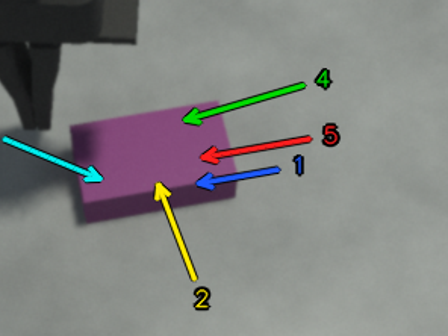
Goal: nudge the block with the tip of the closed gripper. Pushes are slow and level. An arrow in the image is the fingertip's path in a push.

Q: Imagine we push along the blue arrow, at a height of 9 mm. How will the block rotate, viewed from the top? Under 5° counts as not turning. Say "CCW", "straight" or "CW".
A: CW
